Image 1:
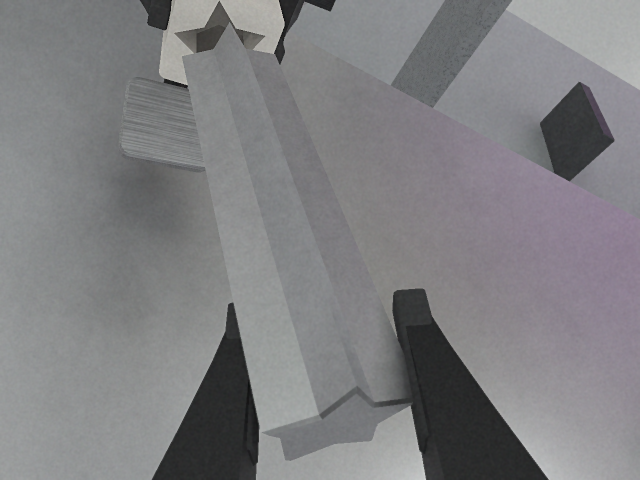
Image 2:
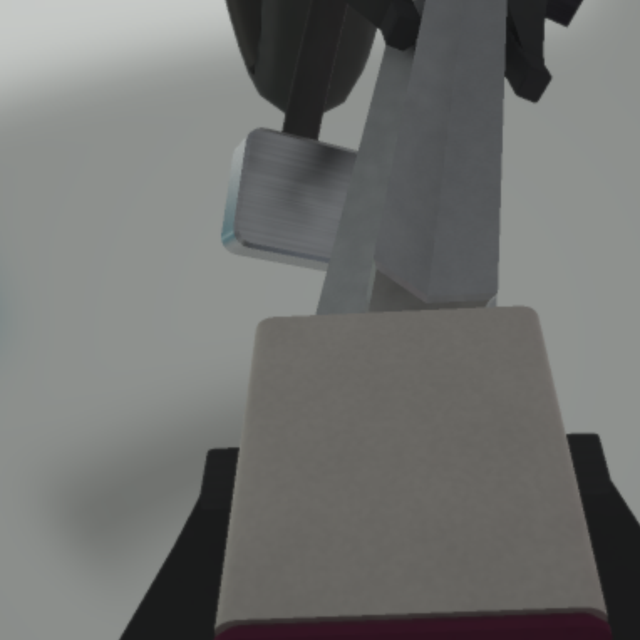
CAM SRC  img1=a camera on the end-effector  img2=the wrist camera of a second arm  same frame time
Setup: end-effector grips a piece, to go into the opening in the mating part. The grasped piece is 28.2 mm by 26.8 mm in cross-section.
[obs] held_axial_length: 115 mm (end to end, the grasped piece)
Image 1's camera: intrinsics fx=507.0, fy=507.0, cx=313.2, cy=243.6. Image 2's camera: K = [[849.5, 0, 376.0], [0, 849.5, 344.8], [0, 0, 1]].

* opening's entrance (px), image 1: (220, 48)
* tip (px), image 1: (229, 67)
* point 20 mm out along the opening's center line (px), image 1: (222, 79)
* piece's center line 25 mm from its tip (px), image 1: (244, 115)
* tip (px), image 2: (411, 340)
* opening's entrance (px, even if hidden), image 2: (400, 405)
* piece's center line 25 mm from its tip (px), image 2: (425, 235)
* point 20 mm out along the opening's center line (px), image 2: (395, 305)
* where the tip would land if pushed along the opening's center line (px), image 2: (415, 409)
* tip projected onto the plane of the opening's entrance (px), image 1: (227, 47)
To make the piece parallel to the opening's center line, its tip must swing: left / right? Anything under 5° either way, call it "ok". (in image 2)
right
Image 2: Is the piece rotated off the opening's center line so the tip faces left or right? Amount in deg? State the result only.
left, 8°
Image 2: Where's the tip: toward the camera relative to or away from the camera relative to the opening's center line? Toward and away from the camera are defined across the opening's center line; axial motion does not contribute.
away
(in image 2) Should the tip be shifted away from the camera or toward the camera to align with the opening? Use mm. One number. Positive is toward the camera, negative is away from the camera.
1.0
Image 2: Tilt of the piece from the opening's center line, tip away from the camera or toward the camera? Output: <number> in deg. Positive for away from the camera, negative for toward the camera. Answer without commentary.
0
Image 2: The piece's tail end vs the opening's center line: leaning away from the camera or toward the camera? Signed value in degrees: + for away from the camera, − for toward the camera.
0
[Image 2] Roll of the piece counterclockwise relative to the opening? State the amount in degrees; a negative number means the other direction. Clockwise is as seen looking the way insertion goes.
-1
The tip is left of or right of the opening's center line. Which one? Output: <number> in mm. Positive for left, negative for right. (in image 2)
-2.0
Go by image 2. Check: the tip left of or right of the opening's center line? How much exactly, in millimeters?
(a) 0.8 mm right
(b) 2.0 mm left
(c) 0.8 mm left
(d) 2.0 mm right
d
